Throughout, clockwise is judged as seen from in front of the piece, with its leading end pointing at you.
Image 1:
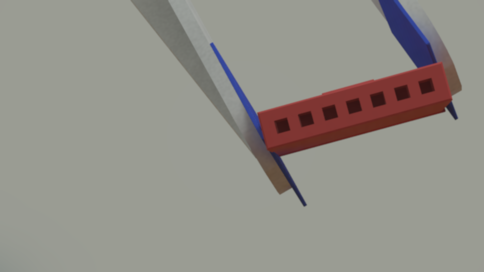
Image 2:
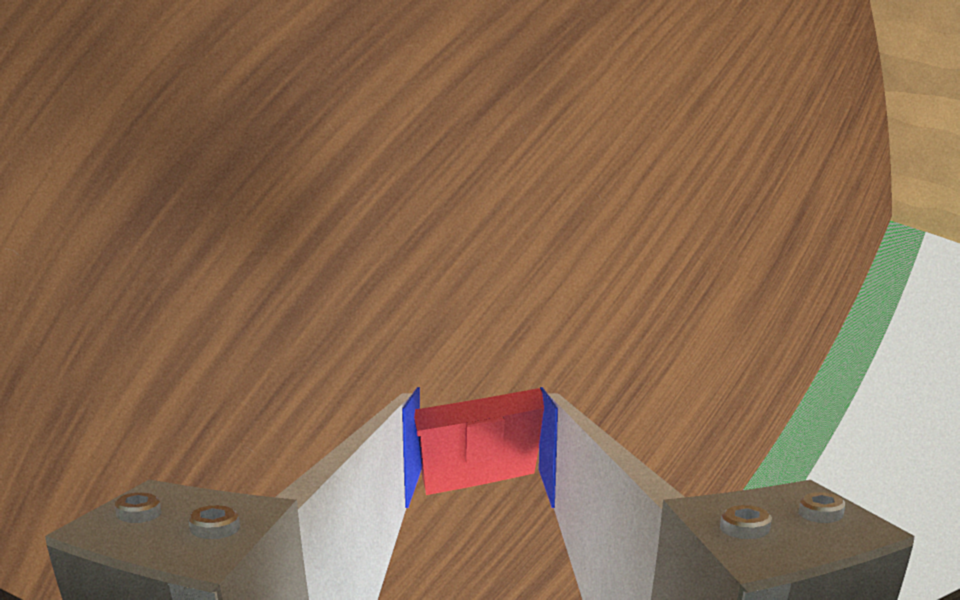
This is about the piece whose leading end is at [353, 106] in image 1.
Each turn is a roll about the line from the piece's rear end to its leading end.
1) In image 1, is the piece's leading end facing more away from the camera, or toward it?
Toward

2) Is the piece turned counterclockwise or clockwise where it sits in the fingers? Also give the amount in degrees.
Clockwise, 15°
